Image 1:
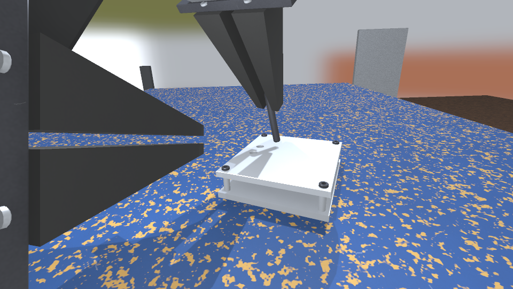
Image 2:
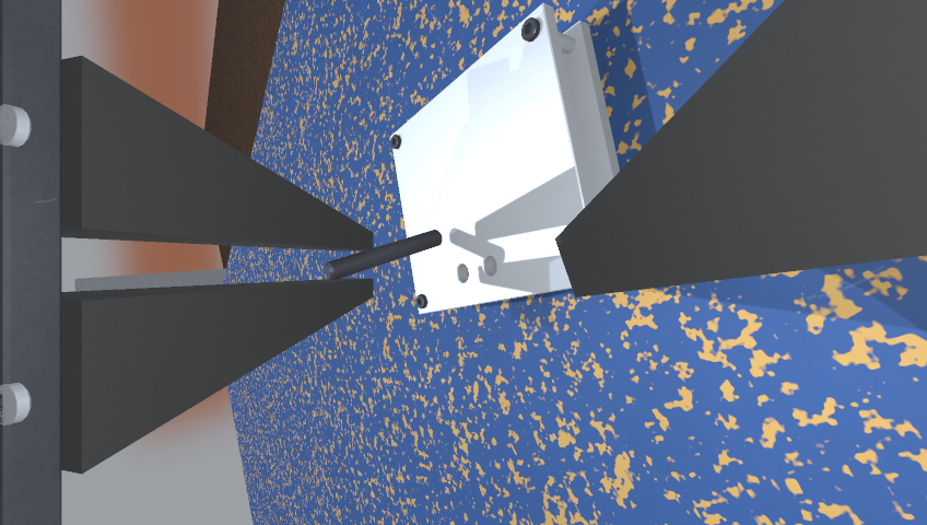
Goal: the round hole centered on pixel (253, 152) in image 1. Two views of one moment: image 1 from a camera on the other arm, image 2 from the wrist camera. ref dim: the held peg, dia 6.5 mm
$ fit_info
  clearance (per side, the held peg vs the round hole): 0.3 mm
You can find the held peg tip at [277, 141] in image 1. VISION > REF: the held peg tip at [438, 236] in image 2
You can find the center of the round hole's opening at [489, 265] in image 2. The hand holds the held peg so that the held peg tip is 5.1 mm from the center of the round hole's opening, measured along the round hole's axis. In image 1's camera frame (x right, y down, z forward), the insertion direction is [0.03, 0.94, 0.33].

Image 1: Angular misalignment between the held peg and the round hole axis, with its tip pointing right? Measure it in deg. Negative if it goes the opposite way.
+11
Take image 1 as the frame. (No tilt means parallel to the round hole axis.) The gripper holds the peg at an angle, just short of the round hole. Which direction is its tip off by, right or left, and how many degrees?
Right, 11 degrees
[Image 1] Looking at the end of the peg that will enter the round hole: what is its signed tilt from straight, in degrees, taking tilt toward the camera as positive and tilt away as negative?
7°
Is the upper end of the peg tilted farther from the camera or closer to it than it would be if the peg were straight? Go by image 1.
farther
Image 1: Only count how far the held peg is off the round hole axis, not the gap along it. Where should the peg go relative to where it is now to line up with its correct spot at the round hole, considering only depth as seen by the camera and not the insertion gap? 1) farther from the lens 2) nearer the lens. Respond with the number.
2
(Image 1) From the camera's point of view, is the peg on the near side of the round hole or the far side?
The far side.
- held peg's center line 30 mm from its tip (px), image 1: [271, 110]
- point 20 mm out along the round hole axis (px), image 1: [252, 131]
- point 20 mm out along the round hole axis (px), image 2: [444, 270]
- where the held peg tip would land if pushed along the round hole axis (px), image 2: [449, 236]
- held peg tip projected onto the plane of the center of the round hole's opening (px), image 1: [277, 146]
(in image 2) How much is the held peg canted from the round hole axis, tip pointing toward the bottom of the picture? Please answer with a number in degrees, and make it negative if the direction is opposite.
-13
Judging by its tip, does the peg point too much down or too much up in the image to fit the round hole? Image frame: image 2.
up
